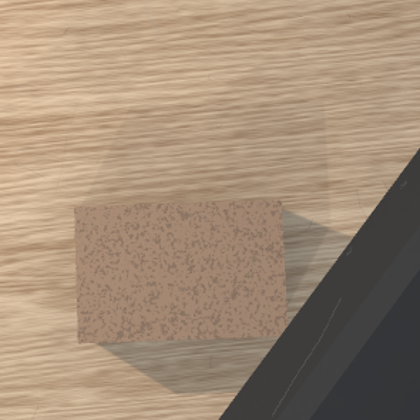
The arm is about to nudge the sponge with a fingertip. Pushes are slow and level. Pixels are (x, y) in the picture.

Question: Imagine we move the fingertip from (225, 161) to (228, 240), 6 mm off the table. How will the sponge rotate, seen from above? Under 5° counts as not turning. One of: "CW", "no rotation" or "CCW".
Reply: CW
